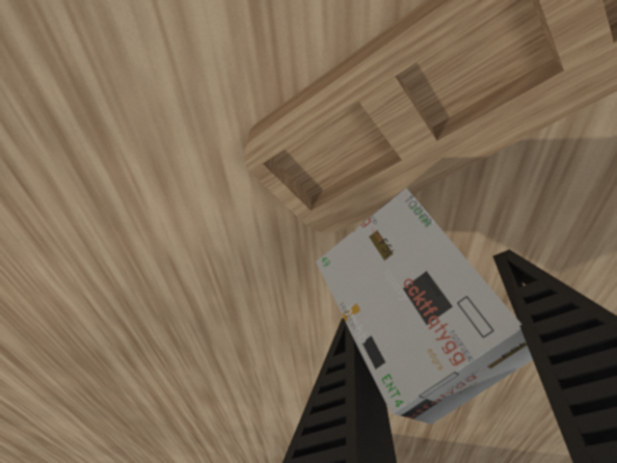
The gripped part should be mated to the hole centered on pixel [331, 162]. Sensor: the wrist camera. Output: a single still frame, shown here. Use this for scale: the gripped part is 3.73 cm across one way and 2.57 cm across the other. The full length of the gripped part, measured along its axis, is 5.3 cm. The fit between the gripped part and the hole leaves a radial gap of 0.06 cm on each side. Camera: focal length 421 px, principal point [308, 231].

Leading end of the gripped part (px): [377, 241]
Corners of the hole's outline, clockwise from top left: [262, 163], [358, 100], [402, 160], [310, 210]
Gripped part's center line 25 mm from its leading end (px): [415, 297]
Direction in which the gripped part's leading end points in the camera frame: [-0.34, -0.66, 0.67]
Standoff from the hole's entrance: 17.8 mm
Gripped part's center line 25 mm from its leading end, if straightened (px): [385, 302]
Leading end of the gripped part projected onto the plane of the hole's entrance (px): [373, 206]
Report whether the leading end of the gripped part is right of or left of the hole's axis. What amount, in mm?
13.3 mm right
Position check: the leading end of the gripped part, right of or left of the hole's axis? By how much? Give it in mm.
13.3 mm right
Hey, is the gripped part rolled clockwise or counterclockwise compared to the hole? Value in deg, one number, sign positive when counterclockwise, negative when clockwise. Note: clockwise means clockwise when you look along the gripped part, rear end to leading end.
0
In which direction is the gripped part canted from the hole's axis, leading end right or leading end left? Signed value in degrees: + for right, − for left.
-21
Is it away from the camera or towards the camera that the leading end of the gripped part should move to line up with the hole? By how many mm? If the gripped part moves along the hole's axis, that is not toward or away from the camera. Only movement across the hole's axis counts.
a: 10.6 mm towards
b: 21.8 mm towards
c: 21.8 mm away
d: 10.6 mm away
b
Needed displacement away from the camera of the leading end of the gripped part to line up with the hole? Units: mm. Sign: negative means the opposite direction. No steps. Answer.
-21.8
